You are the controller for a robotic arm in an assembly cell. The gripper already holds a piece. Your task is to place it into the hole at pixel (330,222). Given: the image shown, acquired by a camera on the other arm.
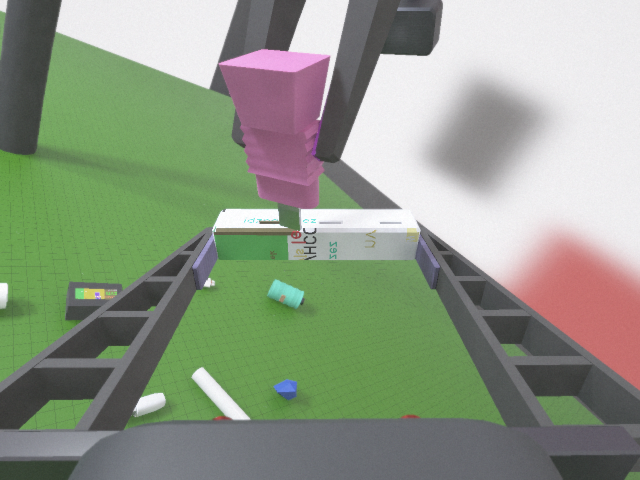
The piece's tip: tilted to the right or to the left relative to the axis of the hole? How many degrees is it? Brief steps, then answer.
Tip at [290, 227]
50 mm back along its center line: [280, 101]
If it were straight, that would be at [284, 97]
The difference has a component of 3.6 px to the left
At about 3.08 px/mm, that's 3.6 / 3.08 = 1.2 mm
Its back end leans asin(1.2 / 50) = 1° that way, so its tip points to the right
Answer: 1° right
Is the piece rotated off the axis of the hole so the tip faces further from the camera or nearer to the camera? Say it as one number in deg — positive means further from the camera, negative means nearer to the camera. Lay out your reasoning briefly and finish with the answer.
If it were straight, the piece would be seen about 59° from end-on
It's seen about 54° from end-on
Its back end leans 59 - 54 = 5° nearer to the camera, so its tip points further from the camera
Answer: +5
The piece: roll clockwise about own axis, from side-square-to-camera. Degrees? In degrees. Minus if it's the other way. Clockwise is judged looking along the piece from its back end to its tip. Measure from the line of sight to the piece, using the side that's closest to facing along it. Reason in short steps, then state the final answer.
Across its tip, its midline runs from [281, 224] to [300, 230]
Square to the camera, that would run from [279, 228] to [301, 226]
So it's rolled about 32° clockwise
Answer: +32
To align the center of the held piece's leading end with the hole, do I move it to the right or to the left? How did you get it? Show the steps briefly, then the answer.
Tip at [290, 227], hole at [330, 222]
Gap along the axis ≈ 6.7 mm
Pushed straight in, it lands at [291, 241]
Its miss has a component of 39.4 px to the left
Scale that way ≈ 2.28 px/mm
Offset = 39.4 / 2.28 = 17.3 mm
Answer: Right
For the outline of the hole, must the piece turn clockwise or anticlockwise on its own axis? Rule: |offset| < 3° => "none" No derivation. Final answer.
Anticlockwise
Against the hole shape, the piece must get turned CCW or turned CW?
CCW
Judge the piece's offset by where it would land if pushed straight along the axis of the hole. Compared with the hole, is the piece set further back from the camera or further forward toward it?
Further forward
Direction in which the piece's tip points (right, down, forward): [0.01, 0.78, 0.63]
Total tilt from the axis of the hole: 5°
